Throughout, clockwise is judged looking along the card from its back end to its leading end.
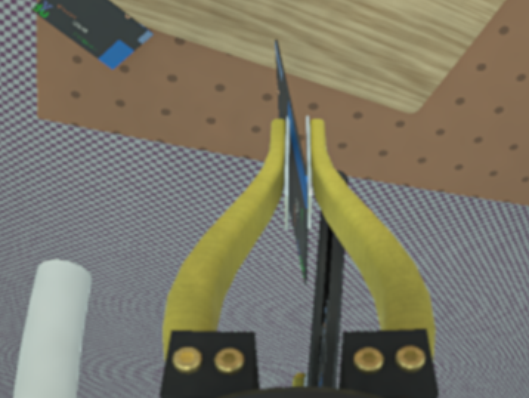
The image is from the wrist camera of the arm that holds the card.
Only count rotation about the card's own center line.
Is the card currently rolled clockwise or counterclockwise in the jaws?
Counterclockwise
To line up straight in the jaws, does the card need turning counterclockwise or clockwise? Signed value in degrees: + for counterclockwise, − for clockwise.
-10
